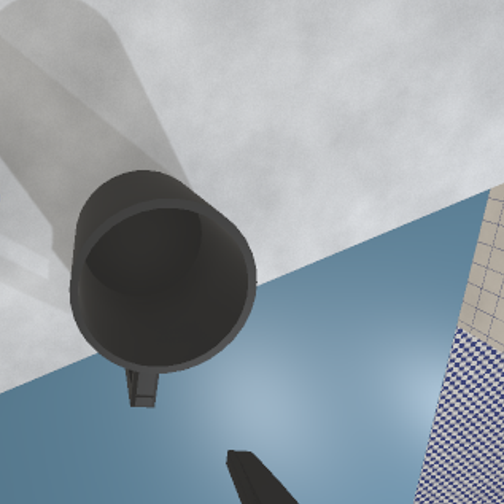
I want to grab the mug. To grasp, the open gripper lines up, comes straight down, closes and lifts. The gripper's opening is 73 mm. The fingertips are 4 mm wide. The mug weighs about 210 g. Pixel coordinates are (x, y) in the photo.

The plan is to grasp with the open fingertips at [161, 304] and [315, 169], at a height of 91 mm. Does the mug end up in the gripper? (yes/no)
no
